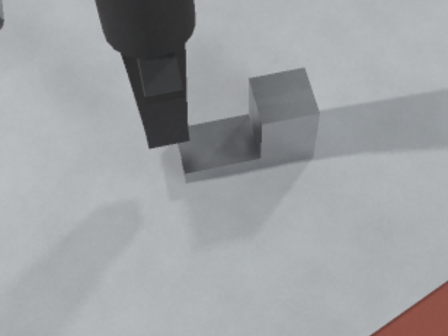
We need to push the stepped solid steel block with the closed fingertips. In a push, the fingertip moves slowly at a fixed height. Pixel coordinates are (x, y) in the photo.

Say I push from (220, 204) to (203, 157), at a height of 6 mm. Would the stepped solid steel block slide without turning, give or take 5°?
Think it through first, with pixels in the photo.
In the photo, it goes mostly up.
The center of mass is at (265, 126). Projected to the push's height, it's at (265, 137).
The push's line passes left of the center of mass.
Pushing up, left of the center of mass, turns it clockwise.
Answer: No
